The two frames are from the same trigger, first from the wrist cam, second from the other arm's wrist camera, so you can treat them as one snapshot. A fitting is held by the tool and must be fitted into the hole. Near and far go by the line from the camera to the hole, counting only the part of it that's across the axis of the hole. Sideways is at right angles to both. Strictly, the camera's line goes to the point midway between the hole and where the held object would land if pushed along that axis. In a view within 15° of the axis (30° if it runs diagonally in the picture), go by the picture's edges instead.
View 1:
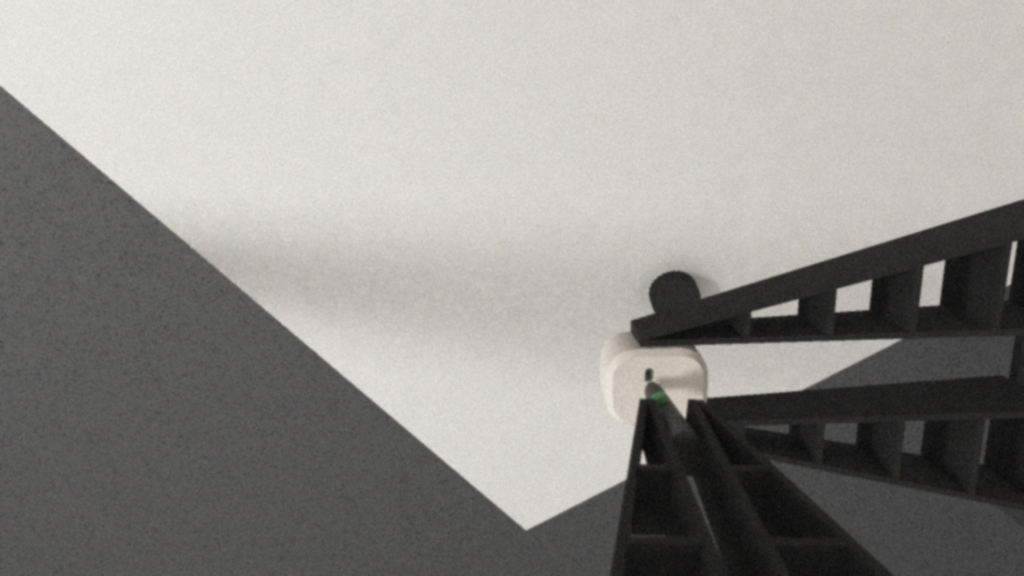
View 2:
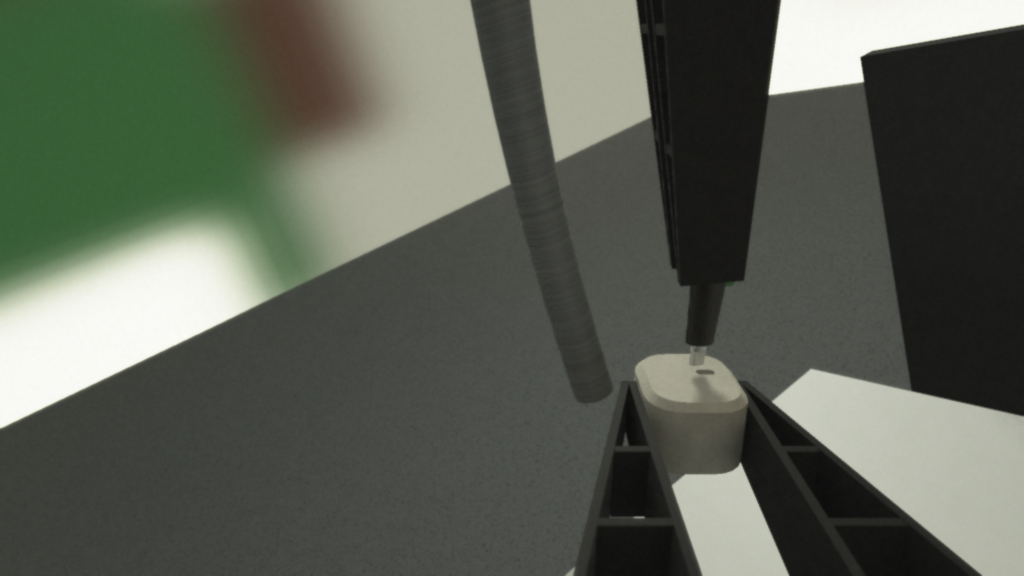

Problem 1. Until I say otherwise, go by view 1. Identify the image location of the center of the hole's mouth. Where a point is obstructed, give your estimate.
(649, 375)
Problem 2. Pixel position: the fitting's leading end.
(650, 386)
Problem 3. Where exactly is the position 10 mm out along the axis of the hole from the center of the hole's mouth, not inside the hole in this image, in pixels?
(656, 391)
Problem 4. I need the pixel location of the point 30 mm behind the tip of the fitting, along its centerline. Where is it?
(677, 434)
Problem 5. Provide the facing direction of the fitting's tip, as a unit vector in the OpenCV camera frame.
[-0.01, -0.22, 0.98]
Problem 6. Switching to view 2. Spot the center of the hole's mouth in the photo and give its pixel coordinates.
(705, 372)
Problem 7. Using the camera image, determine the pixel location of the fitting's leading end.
(696, 363)
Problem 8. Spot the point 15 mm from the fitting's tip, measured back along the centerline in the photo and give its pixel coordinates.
(705, 300)
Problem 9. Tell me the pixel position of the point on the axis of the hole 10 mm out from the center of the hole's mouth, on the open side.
(709, 330)
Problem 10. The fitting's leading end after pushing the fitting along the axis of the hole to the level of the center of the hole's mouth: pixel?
(695, 372)
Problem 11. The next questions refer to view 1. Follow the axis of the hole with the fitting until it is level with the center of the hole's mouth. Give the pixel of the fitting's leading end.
(649, 383)
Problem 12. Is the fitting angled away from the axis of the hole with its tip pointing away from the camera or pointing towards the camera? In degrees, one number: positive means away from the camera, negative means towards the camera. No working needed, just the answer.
+2
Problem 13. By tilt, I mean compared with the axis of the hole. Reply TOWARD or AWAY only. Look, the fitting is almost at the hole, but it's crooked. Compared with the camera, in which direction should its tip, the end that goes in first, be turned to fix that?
TOWARD
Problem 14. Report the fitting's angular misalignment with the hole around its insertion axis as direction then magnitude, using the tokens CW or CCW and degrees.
CCW 24
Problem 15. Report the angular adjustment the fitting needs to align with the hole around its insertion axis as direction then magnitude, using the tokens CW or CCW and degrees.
CW 24
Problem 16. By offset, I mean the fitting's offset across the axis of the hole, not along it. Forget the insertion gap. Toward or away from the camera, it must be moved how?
Toward the camera
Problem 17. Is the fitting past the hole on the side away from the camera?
Yes
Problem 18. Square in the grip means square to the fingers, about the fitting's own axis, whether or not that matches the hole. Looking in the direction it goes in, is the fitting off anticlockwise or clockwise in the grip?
anticlockwise
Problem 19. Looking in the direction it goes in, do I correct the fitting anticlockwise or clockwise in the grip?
clockwise
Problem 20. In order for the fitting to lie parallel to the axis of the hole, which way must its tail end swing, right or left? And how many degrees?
left, 2°
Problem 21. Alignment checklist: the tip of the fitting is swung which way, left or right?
left
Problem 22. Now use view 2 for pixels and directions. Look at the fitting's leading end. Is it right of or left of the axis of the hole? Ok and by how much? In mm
left, 2.1 mm
